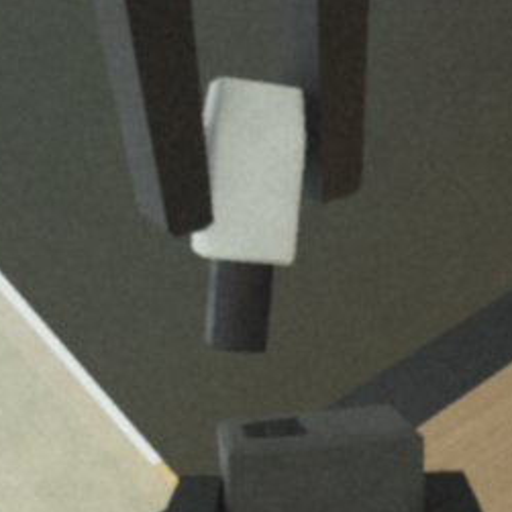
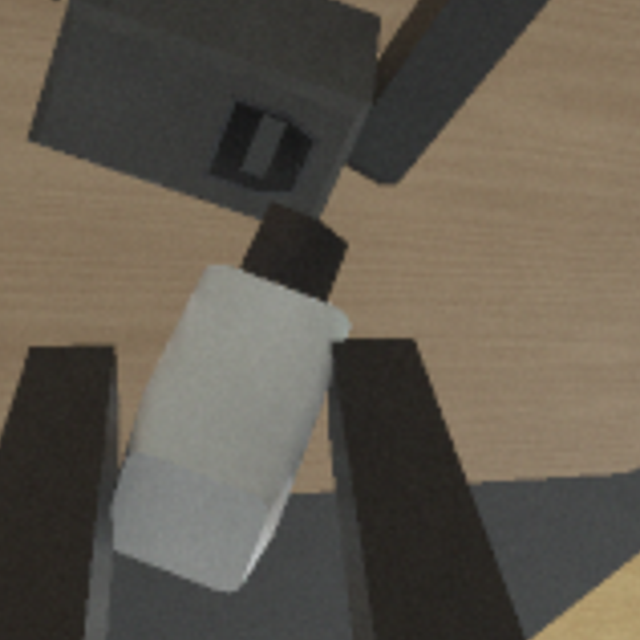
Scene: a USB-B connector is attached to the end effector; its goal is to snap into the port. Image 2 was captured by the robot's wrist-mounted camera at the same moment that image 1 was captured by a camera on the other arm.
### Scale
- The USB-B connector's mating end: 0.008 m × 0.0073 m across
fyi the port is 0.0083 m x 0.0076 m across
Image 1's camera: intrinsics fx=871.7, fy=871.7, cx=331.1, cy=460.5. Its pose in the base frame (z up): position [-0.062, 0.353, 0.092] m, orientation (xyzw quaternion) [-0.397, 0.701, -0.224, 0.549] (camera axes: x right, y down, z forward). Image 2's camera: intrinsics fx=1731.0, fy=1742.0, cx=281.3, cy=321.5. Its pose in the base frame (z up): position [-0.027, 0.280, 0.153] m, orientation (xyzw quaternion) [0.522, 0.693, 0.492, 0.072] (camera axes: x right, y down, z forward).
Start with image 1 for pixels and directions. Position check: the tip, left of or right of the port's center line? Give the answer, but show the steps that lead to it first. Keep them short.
Tip at [234, 346], port at [272, 428]
Gap along the axis ≈ 12.3 mm
Pushed straight in, it lands at [241, 432]
Its miss has a component of 31.9 px left
Scale that way ≈ 7.04 px/mm
Offset = 31.9 / 7.04 = 4.5 mm
=> left
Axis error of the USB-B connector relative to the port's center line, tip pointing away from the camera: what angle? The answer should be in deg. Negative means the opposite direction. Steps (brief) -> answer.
If it were straight, the USB-B connector would be seen about 79° from end-on
It's seen about 81° from end-on
Its rear end leans 81 - 79 = 2° farther from the camera, so its tip points closer to the camera
=> -2
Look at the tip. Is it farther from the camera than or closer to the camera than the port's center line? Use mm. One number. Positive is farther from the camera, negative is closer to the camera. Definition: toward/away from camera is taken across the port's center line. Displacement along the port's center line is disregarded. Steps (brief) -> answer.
Image 1: tip at [234, 346], port at [272, 428]
Image 2: tip at [299, 251], port at [262, 152]
Let g be the gap along the axis, d the offset away from image 1's camera, and s the offset to the right in image 1
s ≈ -4.5 mm
In image 1 it looks 11.6 mm out along the axis: 0.96 g + 0.28 d + 0.01 s = 11.6
In image 2 it looks 7.5 mm out along the axis: 0.58 g + 0.78 d - 0.23 s = 7.5
Solving: g = 12.4 mm, d = -0.9 mm
=> -0.9
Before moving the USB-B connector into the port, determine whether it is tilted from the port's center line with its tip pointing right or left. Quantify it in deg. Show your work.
Tip at [234, 346]
30 mm back along its center line: [253, 114]
If it were straight, that would be at [215, 112]
The difference has a component of 37.1 px right
At about 7.89 px/mm, that's 37.1 / 7.89 = 4.7 mm
Its rear end leans asin(4.7 / 30) = 9° that way, so its tip points left
=> left, 9°
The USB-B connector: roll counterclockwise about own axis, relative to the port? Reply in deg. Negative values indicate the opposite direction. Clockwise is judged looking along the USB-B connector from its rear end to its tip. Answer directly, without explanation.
+4
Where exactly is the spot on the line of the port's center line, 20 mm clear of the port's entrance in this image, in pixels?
[263, 287]
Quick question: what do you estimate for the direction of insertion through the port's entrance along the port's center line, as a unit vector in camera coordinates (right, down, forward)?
[0.04, 0.95, 0.32]
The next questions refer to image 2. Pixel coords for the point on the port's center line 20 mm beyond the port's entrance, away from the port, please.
[236, 295]
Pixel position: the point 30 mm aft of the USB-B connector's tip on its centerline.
[197, 492]
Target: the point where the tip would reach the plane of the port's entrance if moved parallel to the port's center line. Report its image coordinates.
[312, 166]
